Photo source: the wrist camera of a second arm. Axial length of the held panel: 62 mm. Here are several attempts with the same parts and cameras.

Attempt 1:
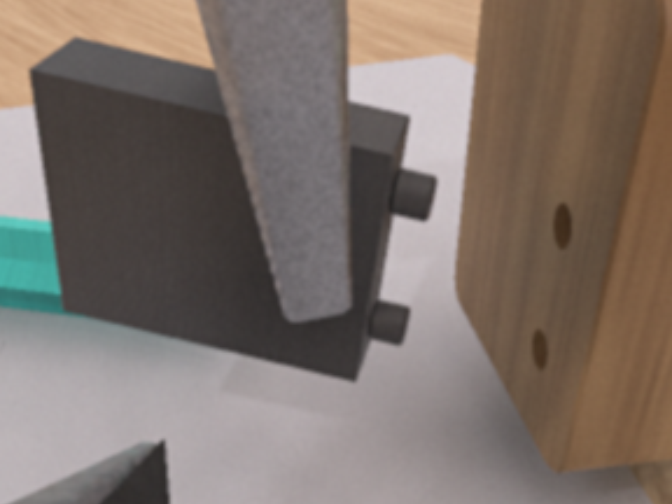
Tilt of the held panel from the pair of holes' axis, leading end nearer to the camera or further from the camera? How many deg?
16° nearer
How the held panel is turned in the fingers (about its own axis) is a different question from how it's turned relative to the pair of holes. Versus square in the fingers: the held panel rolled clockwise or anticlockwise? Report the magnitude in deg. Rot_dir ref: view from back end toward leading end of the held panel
6° clockwise
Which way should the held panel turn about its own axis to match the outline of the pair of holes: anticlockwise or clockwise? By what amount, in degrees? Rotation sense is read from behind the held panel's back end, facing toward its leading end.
5° anticlockwise
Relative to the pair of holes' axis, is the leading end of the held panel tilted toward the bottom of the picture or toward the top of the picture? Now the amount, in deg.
18° down

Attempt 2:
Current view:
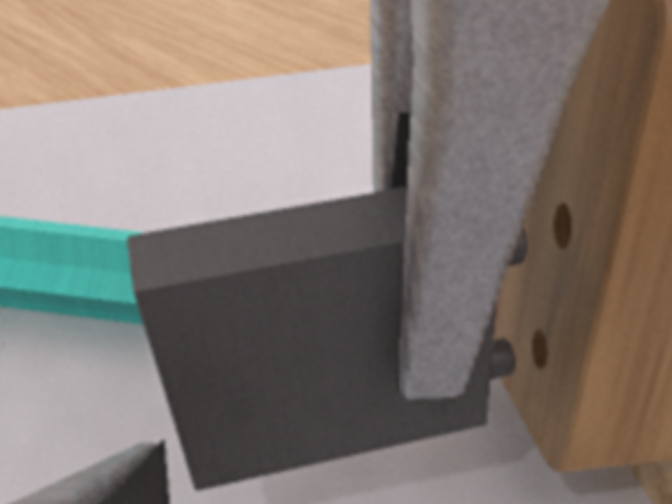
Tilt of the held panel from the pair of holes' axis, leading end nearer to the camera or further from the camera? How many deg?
0°
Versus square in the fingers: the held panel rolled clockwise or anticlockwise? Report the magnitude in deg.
6° clockwise
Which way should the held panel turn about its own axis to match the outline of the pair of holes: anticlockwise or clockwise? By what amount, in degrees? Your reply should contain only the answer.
6° anticlockwise
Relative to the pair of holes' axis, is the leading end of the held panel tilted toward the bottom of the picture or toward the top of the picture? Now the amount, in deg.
7° up

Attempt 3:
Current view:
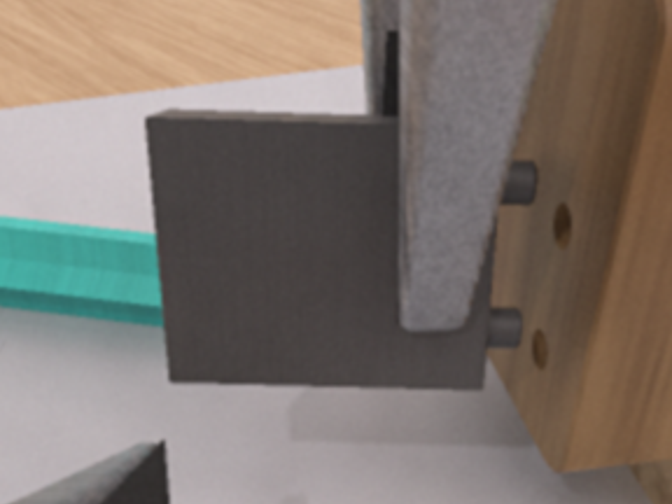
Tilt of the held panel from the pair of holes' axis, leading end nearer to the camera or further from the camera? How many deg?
11° nearer
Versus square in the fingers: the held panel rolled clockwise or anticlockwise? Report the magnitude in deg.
14° anticlockwise
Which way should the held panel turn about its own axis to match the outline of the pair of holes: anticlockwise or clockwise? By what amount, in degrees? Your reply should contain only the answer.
14° clockwise
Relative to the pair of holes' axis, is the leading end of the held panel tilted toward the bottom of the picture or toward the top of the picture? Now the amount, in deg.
6° down
